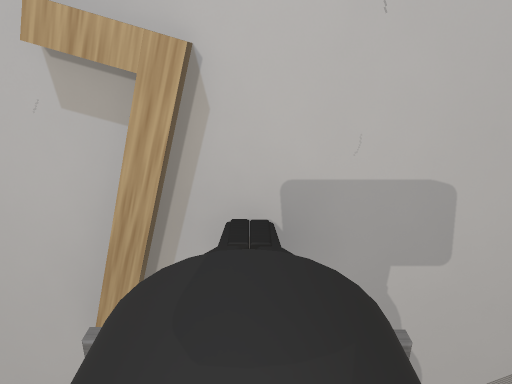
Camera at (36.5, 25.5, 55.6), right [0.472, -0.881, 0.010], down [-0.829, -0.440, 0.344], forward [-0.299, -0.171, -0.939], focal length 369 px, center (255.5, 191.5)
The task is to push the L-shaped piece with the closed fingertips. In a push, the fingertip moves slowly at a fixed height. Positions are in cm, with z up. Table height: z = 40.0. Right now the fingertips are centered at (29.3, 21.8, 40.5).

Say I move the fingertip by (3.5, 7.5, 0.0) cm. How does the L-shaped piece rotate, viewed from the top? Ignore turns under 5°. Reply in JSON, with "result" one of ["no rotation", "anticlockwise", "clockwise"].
{"result": "anticlockwise"}
